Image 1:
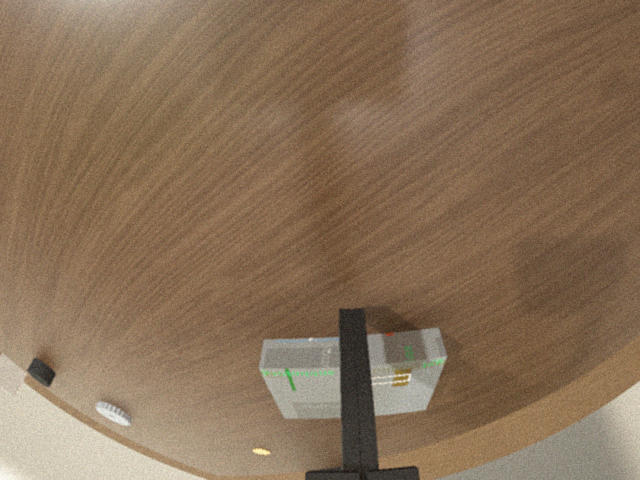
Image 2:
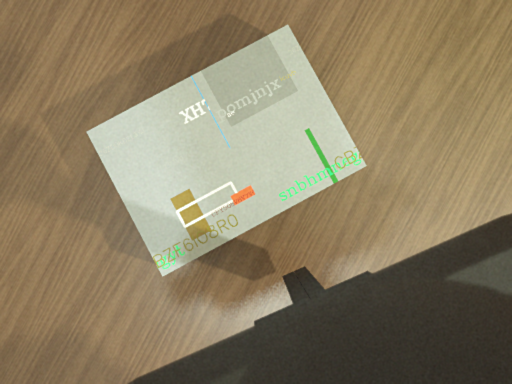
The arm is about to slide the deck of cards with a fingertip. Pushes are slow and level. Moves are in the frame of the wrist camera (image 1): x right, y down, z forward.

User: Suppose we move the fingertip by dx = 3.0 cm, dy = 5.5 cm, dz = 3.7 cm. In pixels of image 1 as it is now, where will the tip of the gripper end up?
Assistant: (391, 383)

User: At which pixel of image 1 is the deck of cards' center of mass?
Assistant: (353, 381)

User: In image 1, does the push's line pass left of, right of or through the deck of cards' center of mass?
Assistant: Right of it

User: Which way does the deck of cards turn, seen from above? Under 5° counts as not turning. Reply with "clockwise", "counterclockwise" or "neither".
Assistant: clockwise
